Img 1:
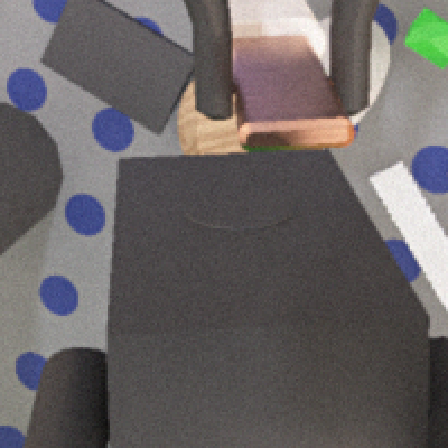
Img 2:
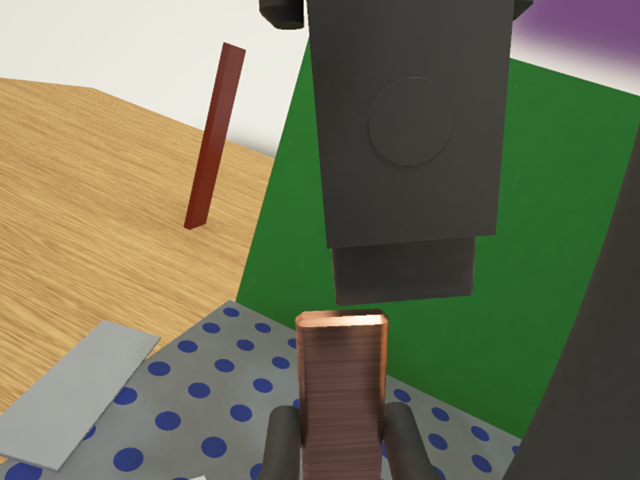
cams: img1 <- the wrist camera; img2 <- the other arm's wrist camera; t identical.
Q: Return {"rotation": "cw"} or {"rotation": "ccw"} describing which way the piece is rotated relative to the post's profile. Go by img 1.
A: {"rotation": "cw"}
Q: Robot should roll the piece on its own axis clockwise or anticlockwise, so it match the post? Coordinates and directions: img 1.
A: anticlockwise
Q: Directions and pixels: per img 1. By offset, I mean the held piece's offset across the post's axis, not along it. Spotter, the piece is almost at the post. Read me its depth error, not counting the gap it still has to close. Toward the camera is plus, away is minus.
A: -7.3 mm
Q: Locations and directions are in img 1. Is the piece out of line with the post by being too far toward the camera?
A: No
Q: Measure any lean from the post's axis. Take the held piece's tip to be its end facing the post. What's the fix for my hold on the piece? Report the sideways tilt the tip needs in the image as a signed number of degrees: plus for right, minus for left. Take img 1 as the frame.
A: 4°
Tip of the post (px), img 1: (297, 137)
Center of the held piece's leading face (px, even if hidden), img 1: (217, 197)
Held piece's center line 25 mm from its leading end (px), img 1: (232, 269)
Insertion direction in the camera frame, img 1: [-0.02, -0.15, 0.99]
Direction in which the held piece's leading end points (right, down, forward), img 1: [-0.09, -0.15, 0.99]
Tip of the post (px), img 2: (342, 313)
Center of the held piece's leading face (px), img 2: (398, 284)
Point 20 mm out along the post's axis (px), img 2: (342, 215)
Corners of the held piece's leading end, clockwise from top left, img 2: (333, 275), (453, 265), (474, 296), (336, 307)
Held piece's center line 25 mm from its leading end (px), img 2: (397, 169)
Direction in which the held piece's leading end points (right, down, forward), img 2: [0.08, 0.92, 0.38]
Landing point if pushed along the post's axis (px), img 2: (398, 289)
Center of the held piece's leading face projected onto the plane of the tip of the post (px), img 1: (217, 195)
